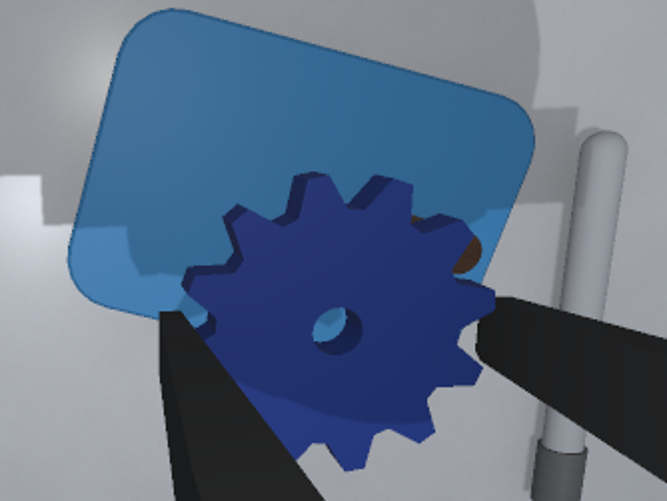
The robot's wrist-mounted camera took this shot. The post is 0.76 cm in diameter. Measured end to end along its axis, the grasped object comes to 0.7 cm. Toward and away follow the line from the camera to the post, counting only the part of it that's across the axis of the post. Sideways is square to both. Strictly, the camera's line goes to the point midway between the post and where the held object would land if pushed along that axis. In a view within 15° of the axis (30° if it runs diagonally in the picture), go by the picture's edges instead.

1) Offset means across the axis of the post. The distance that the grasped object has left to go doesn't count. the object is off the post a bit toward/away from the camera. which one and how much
toward, 17.1 mm

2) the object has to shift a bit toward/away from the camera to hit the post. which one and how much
away, 17.1 mm

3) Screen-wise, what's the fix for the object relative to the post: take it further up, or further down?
Take it further up on the screen.
